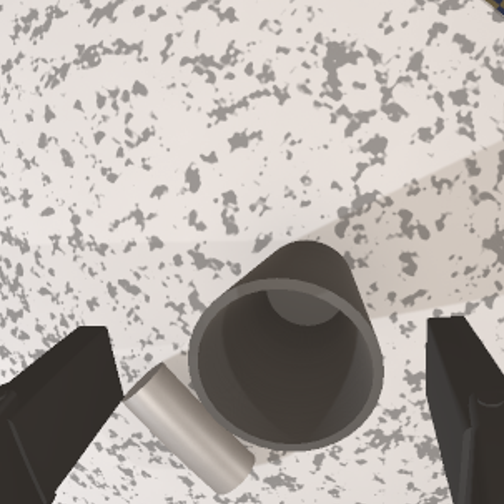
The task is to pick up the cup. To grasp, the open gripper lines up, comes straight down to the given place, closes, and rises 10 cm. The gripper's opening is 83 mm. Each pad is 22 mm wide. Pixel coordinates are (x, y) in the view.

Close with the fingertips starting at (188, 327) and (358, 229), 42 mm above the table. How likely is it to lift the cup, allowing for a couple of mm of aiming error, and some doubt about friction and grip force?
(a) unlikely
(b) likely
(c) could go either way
b
